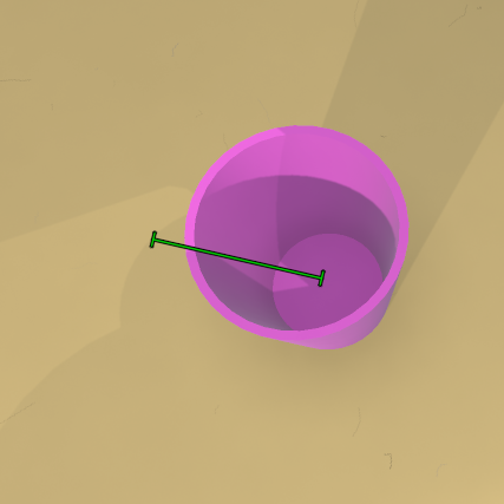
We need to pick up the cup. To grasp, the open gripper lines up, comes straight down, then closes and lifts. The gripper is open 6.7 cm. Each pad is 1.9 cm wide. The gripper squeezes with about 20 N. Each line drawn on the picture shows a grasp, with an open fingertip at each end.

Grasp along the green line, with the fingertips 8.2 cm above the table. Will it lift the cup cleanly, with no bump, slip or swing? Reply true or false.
true
